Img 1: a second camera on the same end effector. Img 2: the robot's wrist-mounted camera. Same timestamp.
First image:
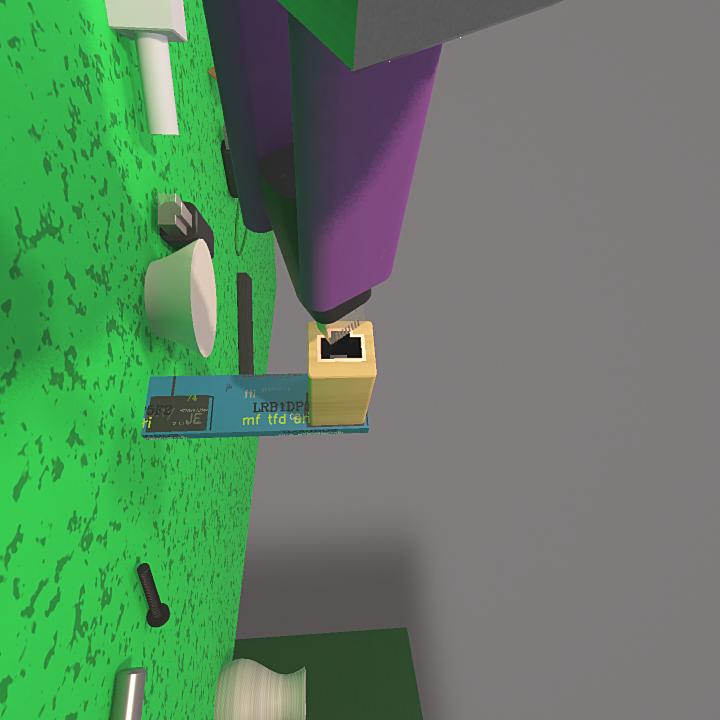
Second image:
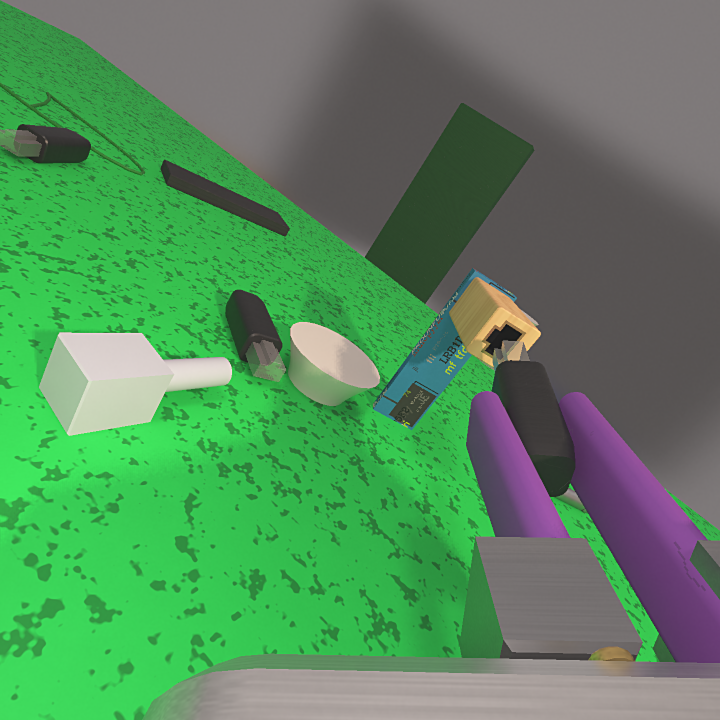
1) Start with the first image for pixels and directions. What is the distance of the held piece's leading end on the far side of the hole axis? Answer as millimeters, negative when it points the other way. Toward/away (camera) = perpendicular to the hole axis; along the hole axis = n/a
1
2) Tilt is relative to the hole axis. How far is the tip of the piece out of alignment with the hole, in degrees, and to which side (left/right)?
10 degrees, right
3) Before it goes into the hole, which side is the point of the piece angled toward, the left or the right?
It's angled toward the right.
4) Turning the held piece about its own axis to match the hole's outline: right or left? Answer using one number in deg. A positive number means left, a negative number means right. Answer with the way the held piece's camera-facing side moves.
31
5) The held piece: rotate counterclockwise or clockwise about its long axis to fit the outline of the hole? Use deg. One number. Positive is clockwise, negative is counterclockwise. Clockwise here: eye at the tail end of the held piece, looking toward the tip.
31
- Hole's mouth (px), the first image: [341, 347]
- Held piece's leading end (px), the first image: [341, 325]
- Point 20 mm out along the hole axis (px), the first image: [344, 310]
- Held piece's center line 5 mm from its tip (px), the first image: [339, 315]
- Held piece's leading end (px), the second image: [510, 355]
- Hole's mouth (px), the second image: [503, 342]
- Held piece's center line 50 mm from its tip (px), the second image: [540, 464]
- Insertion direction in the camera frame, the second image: [0.02, -0.43, 0.90]
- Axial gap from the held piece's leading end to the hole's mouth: 11 mm
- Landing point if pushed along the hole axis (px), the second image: [501, 342]
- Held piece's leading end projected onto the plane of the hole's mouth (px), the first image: [340, 346]
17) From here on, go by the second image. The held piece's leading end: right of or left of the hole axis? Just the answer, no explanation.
Left
